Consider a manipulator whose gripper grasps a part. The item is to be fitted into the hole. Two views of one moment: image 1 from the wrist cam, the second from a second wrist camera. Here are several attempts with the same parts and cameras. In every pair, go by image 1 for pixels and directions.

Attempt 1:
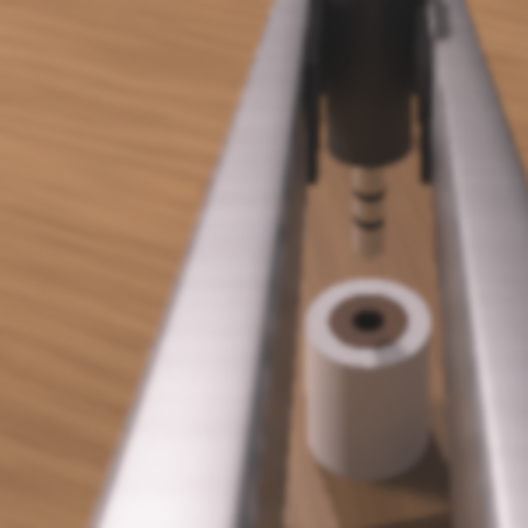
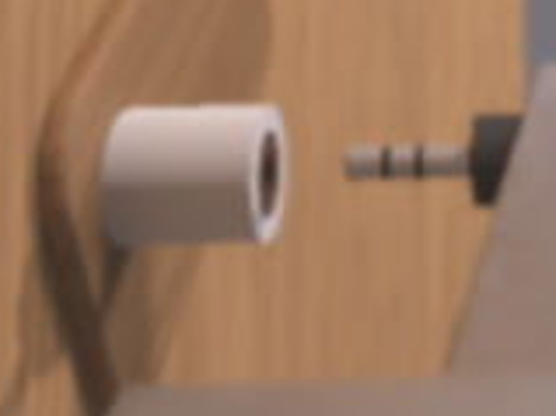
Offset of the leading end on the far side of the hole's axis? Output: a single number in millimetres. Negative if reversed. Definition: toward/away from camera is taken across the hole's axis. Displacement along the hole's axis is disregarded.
2
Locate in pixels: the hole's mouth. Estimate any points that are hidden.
[368, 320]

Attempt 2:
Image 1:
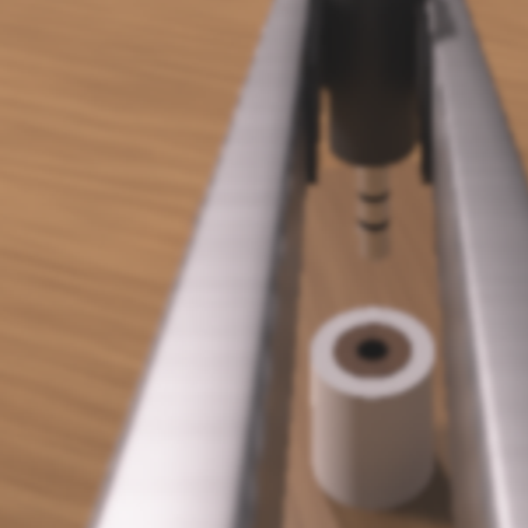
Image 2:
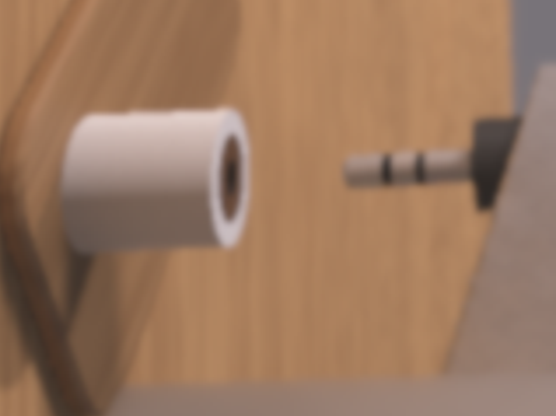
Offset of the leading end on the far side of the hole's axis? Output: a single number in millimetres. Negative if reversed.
1
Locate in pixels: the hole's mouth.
[372, 350]

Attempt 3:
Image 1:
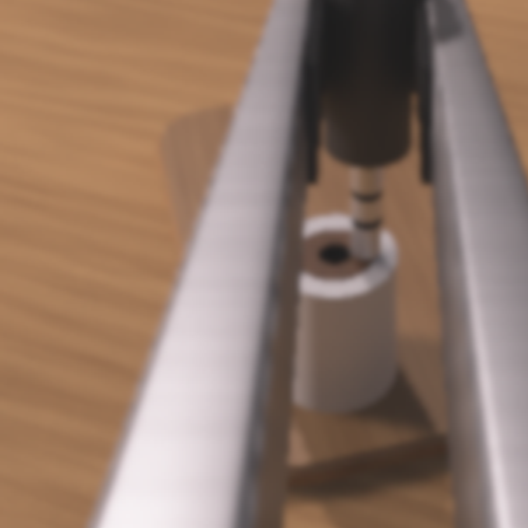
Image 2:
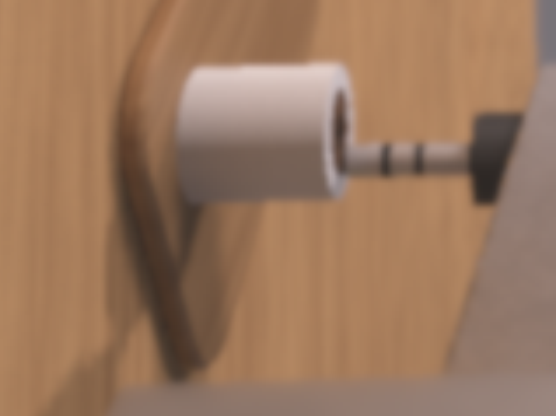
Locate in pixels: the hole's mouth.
[335, 254]
